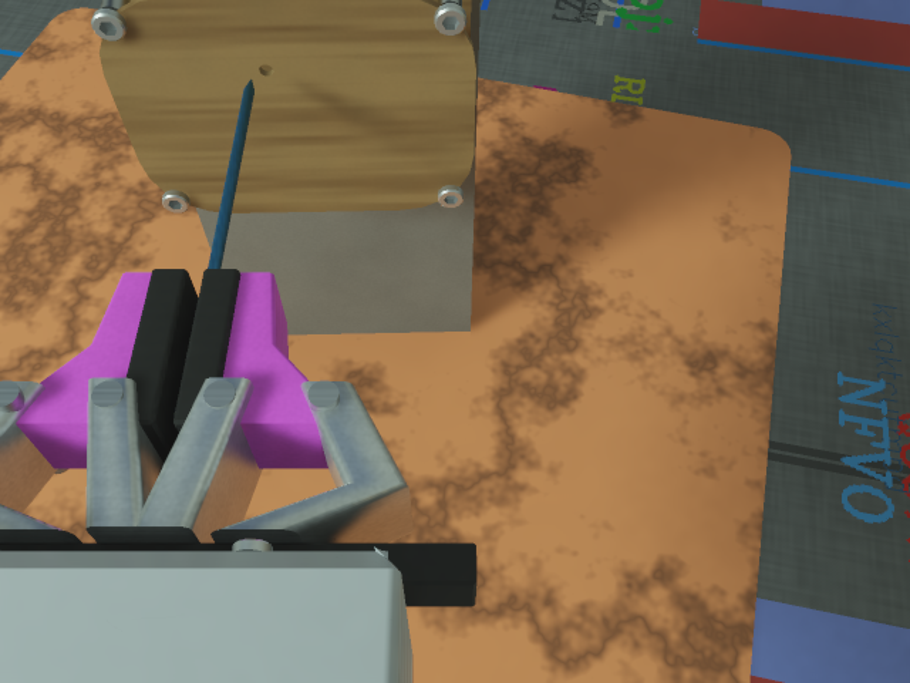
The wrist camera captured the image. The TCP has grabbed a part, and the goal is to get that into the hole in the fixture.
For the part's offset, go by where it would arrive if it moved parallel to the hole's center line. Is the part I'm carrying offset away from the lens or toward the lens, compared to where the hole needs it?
It's offset toward the lens.

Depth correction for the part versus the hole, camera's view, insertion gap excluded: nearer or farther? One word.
farther

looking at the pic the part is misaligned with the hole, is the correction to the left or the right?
to the right
